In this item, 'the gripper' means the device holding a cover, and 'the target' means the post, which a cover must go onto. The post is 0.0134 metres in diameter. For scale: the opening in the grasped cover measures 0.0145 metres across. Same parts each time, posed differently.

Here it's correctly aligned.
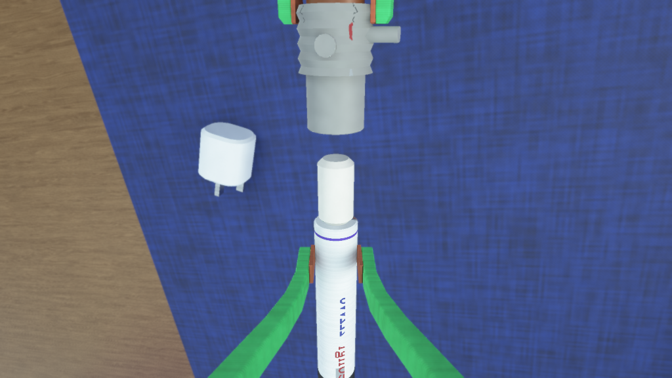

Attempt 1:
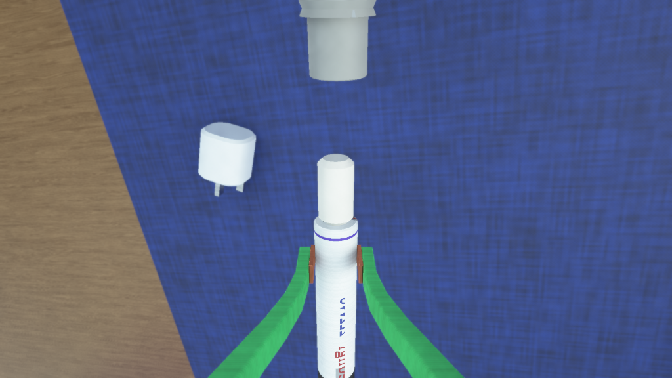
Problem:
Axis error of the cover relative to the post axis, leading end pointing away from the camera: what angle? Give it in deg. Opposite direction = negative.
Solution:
5
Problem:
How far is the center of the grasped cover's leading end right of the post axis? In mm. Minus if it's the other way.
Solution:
0.9
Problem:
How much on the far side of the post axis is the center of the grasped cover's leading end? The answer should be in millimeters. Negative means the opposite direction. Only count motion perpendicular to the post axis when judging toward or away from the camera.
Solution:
4.3

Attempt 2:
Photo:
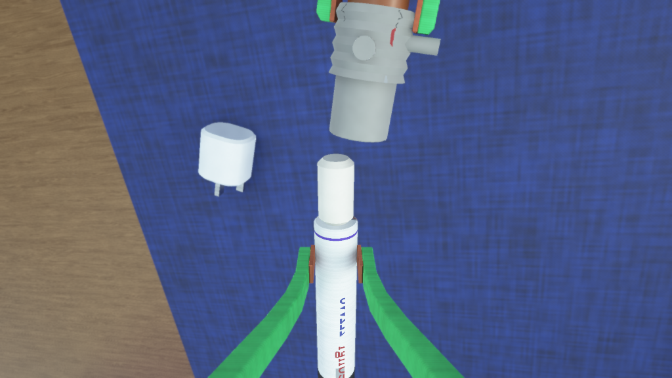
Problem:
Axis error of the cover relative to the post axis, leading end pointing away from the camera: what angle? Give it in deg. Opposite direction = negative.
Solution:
-1
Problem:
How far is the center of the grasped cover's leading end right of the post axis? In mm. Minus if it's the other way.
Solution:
7.7
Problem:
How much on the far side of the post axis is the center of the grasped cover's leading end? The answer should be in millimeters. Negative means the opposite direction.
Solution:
-5.5

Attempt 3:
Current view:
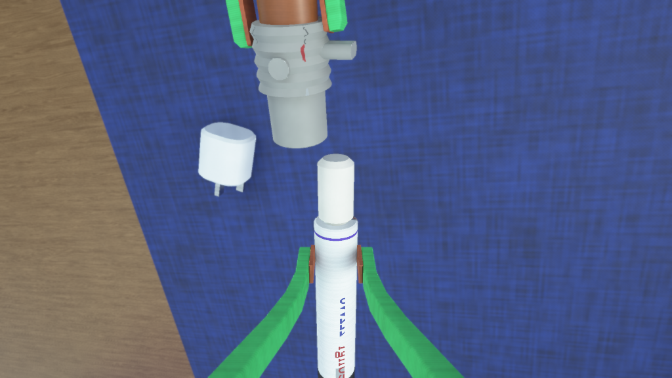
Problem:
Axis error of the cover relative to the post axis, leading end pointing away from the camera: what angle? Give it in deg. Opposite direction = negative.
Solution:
9
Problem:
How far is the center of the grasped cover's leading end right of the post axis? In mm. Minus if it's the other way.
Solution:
-12.7
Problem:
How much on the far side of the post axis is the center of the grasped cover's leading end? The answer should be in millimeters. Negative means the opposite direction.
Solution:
3.6

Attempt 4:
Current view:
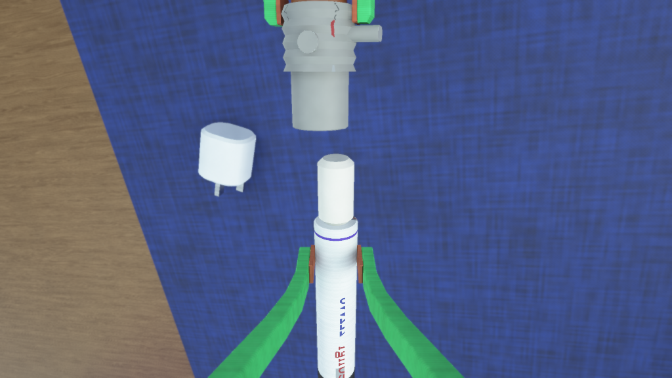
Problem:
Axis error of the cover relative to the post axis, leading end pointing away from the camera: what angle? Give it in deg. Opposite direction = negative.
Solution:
-5
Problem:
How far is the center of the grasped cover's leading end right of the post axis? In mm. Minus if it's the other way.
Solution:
-5.4
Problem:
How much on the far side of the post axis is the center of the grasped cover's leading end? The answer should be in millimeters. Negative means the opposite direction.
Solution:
2.0

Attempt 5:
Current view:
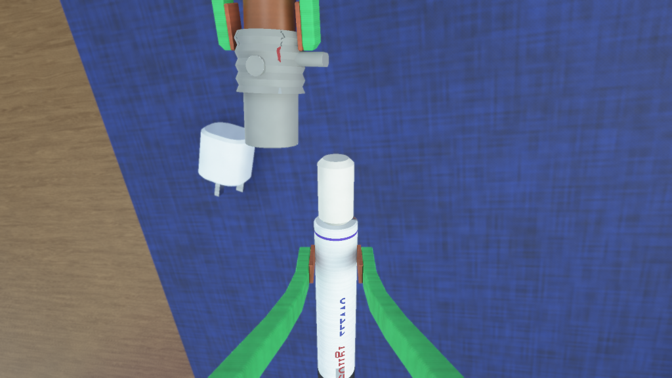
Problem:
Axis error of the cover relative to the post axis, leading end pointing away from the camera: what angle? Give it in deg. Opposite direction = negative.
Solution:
-6
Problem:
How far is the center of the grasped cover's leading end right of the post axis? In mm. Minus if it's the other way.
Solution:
-23.4
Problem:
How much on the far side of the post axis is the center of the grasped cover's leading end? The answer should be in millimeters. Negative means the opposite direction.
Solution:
9.5

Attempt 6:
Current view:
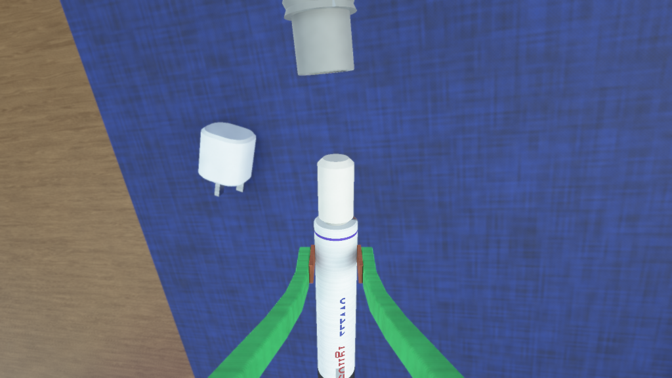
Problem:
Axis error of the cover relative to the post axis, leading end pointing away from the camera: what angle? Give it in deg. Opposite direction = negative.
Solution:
-7
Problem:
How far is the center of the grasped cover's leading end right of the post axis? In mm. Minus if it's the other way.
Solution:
-3.2
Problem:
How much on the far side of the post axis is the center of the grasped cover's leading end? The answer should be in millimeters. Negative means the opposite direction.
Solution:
6.7

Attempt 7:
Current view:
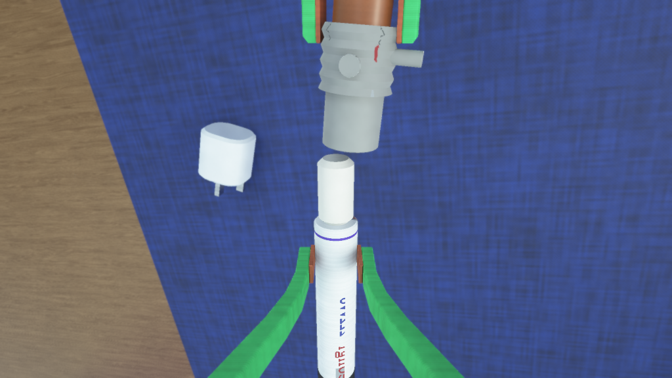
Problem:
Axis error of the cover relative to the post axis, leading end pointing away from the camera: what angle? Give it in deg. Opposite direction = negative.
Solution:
1
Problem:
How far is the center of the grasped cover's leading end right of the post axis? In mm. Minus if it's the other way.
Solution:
5.1
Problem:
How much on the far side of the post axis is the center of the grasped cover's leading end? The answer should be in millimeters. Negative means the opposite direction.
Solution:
-1.4
